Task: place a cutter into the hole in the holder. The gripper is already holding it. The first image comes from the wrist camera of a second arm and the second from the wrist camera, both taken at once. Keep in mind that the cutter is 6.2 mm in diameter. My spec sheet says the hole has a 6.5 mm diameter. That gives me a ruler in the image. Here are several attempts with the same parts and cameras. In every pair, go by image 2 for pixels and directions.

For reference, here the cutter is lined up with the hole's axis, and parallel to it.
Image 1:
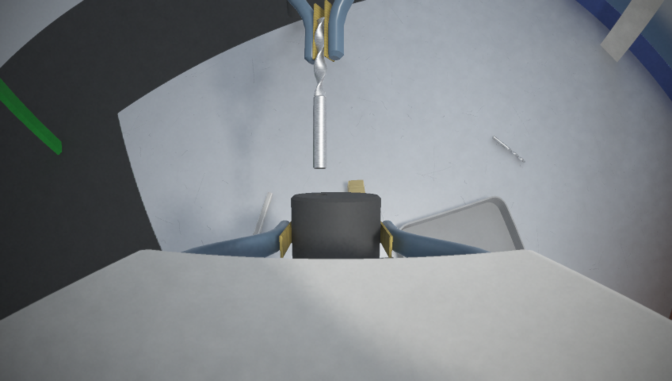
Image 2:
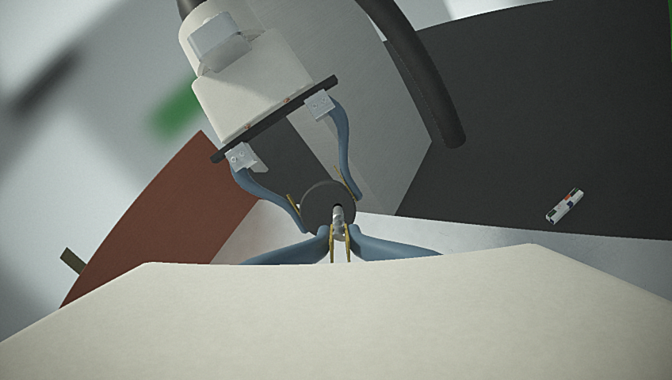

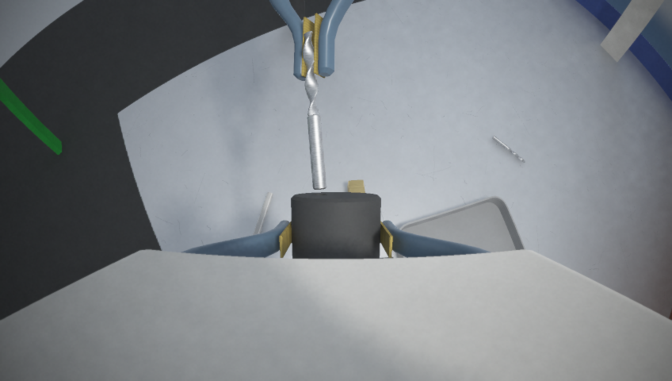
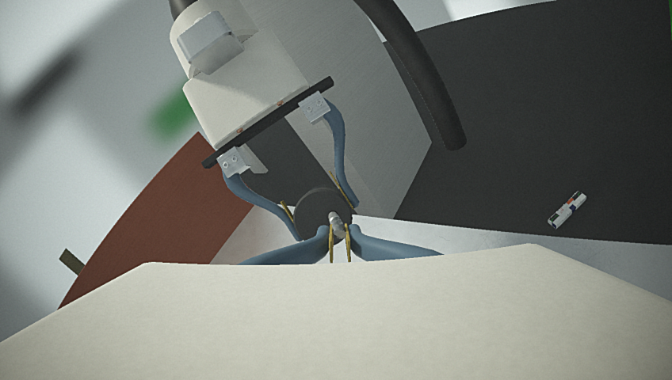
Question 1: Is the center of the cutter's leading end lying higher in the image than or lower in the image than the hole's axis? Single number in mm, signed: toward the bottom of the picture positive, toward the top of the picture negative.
-0.1
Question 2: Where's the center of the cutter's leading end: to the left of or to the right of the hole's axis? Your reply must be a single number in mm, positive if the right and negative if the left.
-0.1
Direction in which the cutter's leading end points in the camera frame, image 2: [-0.05, 0.00, 1.00]

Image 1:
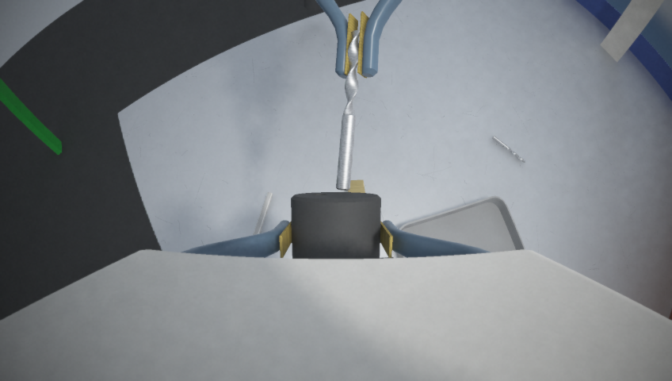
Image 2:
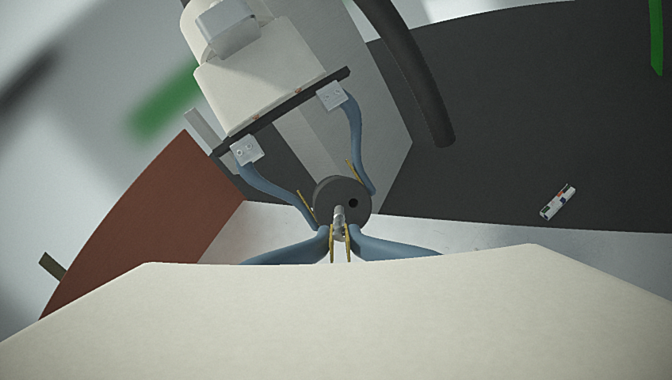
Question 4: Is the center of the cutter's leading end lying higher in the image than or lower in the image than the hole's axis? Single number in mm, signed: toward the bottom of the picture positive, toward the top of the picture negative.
3.8
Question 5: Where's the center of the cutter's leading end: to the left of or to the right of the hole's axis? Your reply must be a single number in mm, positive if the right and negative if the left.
-9.6
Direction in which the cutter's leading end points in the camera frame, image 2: [0.01, -0.09, 1.00]
